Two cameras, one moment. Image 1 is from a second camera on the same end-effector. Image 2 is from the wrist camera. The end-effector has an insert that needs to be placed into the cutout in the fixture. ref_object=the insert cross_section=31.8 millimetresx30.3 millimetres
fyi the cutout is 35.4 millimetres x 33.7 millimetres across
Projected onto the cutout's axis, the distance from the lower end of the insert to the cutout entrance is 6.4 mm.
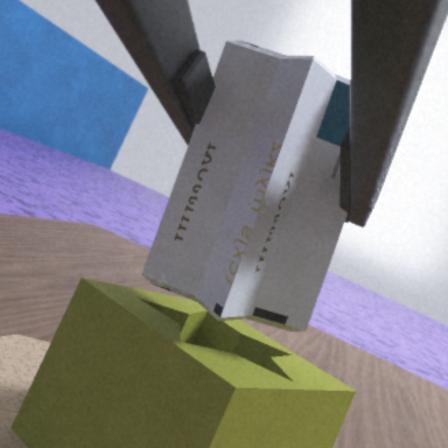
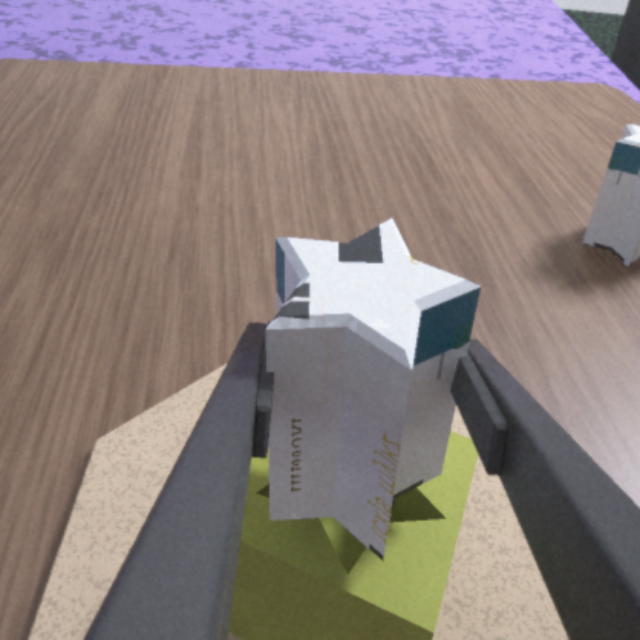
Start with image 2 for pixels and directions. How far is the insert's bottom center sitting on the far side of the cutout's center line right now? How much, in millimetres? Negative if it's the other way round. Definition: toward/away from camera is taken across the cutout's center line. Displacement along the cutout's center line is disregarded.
-4.2
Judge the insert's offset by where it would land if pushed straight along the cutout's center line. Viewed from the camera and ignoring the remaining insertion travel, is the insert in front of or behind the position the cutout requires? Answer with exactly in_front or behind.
in_front
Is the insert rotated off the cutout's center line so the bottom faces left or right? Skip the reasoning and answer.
Right
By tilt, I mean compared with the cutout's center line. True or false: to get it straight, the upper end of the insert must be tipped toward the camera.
False
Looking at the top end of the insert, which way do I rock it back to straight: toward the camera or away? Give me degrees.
Away from the camera, 4.7°
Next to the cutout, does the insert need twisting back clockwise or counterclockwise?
clockwise
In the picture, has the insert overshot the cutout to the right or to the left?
It has overshot to the left.
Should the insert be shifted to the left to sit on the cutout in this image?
No
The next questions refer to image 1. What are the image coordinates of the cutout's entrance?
[223, 336]
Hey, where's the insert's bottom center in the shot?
[223, 303]
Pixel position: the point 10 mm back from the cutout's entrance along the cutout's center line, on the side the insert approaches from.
[244, 288]
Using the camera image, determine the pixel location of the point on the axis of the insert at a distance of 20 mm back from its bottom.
[259, 204]
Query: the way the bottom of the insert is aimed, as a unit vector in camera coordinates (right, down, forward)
[-0.34, 0.94, -0.03]
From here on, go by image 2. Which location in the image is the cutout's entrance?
[351, 479]
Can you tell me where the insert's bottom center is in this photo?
[348, 474]
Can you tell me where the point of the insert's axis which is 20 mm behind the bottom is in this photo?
[354, 402]
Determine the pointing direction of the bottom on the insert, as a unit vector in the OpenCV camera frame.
[-0.02, 0.84, 0.55]
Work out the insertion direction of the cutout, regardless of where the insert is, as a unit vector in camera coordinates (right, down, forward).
[-0.08, 0.87, 0.49]
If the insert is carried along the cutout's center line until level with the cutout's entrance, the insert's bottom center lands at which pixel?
[344, 497]
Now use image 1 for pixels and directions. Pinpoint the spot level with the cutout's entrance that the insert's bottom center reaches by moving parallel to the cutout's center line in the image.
[209, 334]
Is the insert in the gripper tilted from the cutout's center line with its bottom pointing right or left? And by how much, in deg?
4.3° right
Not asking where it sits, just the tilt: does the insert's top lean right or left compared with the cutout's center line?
Left
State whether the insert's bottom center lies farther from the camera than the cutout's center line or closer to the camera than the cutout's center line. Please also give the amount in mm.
3.5 mm closer
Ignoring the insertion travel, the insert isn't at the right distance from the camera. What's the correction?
Move it farther from the camera.
